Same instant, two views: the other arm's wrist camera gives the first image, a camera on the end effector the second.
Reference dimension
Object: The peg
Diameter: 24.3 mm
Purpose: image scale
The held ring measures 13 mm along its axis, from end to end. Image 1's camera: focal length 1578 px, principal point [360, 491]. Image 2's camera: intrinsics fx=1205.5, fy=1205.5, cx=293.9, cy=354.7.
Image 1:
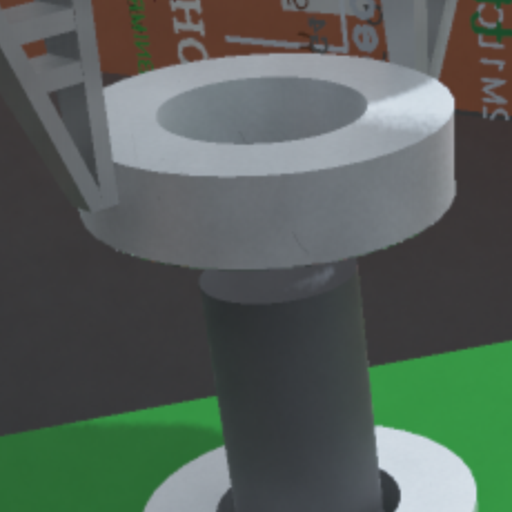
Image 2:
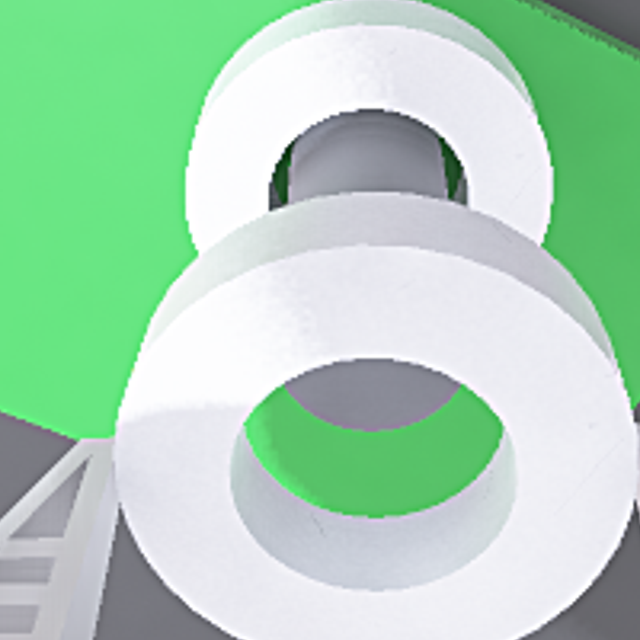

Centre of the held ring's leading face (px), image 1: [268, 196]
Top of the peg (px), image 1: [278, 271]
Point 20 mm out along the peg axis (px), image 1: [261, 143]
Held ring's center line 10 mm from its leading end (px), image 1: [263, 130]
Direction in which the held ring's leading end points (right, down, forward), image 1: [0.04, 0.85, 0.52]
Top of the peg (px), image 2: [372, 353]
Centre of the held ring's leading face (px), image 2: [373, 413]
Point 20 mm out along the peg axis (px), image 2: [375, 456]
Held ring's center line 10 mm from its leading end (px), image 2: [372, 463]
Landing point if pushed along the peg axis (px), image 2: [371, 354]
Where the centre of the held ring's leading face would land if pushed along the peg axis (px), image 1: [278, 271]
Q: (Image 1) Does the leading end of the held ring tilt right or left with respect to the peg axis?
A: Left
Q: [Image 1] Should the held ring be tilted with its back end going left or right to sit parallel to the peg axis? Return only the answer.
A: Left
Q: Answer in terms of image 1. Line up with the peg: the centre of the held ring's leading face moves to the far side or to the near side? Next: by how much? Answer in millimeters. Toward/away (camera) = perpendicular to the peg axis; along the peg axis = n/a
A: 0 mm
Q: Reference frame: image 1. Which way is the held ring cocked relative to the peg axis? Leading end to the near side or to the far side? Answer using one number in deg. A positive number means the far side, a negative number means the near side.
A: 2
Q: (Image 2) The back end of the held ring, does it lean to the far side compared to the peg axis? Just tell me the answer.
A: No
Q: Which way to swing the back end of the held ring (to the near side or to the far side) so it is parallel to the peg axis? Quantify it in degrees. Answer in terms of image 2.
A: 4 degrees to the far side
